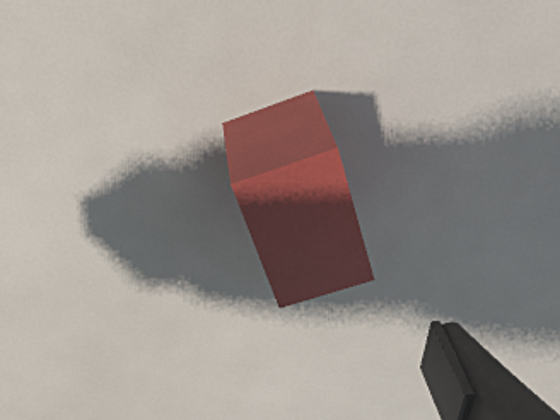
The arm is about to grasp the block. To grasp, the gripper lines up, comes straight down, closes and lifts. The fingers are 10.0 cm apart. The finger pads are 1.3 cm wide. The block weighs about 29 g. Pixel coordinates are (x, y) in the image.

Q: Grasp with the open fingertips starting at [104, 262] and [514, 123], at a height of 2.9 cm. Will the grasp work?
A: Yes.
